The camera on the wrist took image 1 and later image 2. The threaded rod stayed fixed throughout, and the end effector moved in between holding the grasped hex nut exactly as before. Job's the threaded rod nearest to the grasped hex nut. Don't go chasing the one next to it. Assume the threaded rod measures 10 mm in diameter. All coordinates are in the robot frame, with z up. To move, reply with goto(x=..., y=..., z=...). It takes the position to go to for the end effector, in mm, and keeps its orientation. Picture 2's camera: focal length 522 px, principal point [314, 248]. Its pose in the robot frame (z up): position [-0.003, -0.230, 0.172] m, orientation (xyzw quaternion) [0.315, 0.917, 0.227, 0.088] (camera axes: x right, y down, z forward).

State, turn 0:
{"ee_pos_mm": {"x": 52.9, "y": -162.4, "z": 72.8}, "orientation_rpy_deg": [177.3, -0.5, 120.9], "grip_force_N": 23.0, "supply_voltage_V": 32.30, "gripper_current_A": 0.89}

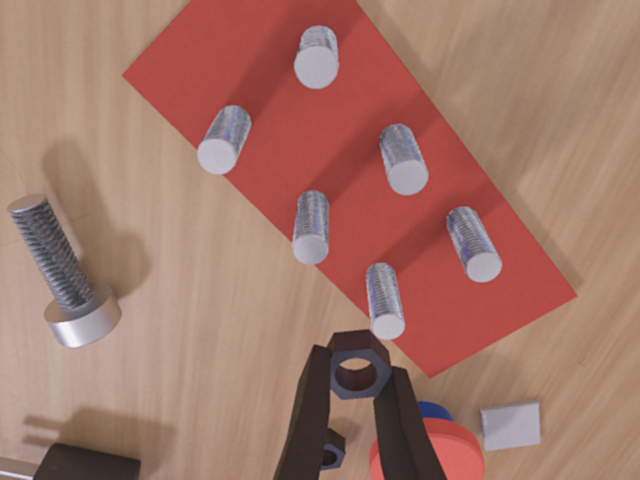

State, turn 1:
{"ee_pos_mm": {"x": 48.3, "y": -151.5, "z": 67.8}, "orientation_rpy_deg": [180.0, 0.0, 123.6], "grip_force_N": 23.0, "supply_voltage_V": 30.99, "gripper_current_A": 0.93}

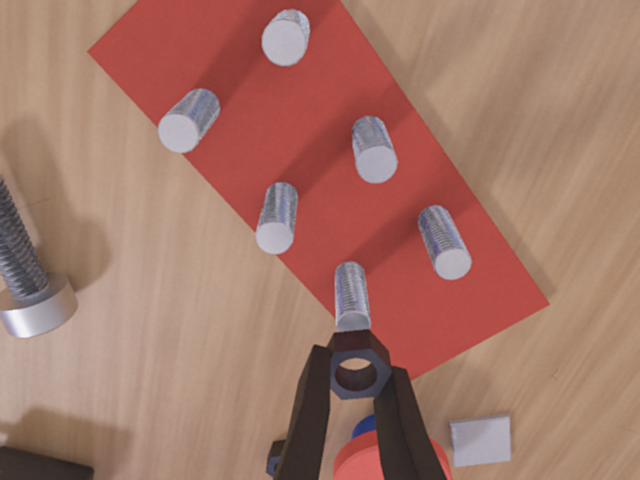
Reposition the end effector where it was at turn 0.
goto(x=52.9, y=-162.4, z=72.8)
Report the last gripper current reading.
0.93 A
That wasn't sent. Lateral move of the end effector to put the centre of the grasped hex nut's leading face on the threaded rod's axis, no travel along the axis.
goto(x=46.8, y=-153.2, z=67.8)
